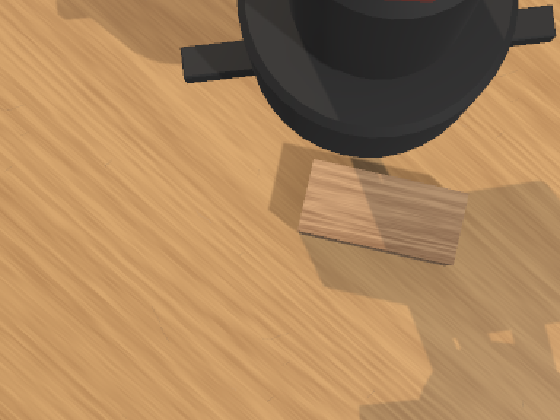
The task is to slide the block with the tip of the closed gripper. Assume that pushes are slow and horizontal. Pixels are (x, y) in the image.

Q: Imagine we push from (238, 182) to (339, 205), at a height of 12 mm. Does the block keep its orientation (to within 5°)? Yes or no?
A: Yes
